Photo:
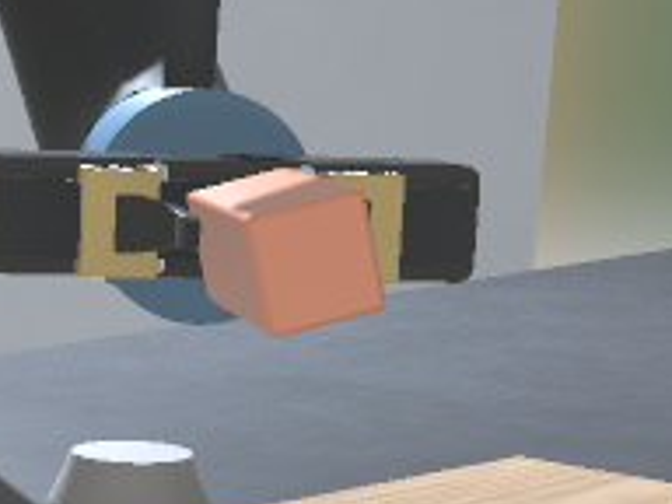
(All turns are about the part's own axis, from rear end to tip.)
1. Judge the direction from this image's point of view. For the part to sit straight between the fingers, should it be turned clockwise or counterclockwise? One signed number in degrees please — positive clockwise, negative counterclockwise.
15
